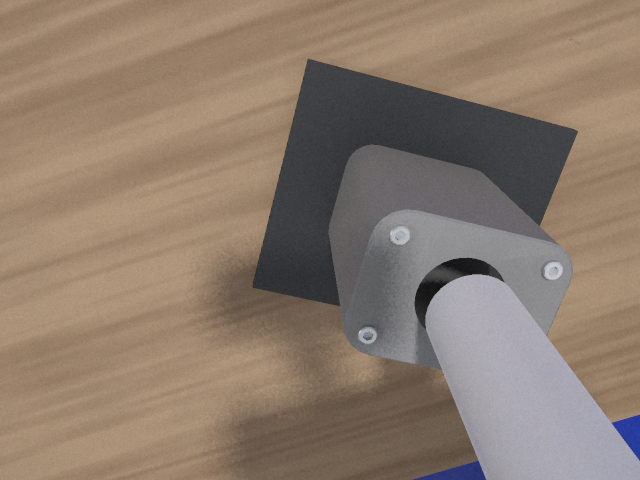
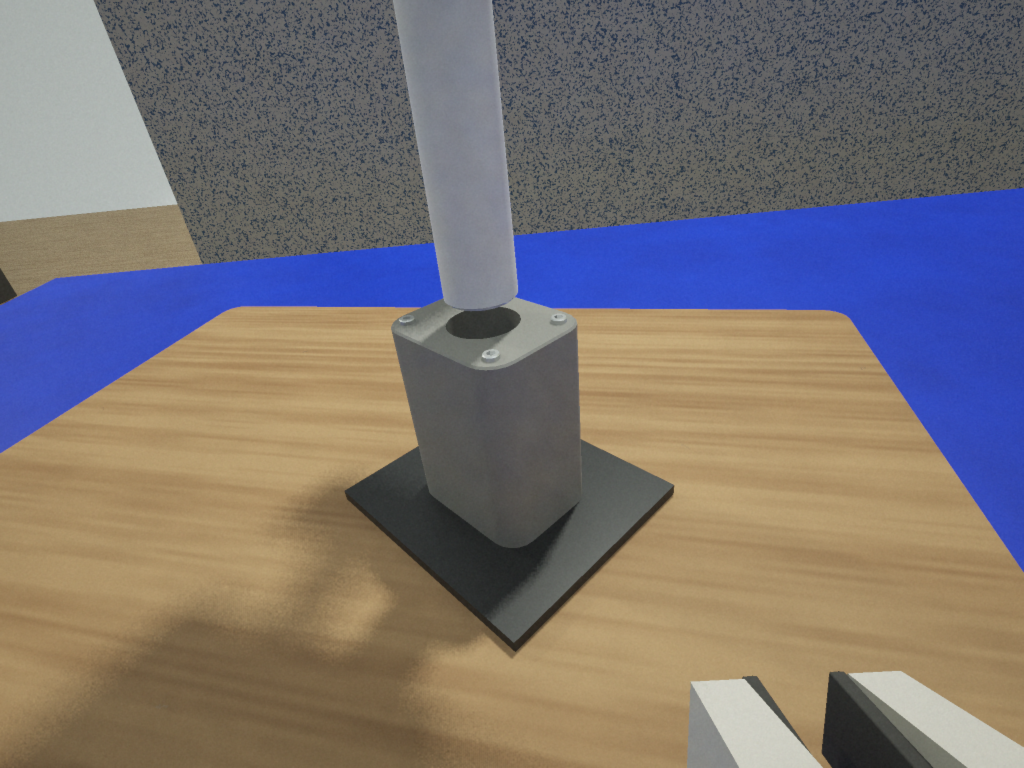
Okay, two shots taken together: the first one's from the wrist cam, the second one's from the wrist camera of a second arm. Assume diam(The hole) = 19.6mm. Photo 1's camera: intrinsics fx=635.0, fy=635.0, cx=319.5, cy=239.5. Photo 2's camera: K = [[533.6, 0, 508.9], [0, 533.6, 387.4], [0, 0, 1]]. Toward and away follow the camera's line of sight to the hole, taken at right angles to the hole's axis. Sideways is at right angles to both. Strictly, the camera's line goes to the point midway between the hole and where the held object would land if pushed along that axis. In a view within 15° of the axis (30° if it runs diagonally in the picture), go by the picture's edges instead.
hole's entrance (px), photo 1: (460, 300)
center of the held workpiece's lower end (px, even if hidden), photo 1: (471, 315)
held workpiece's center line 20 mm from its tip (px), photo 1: (502, 370)
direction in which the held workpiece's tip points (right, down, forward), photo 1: [-0.04, -0.36, 0.93]
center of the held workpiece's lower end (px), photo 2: (481, 297)
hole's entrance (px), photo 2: (483, 321)
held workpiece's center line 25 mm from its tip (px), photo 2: (468, 195)
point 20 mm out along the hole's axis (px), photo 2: (473, 246)
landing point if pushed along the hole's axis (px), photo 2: (484, 321)
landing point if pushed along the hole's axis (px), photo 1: (462, 300)
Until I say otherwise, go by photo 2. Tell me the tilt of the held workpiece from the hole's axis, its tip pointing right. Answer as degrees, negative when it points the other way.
0
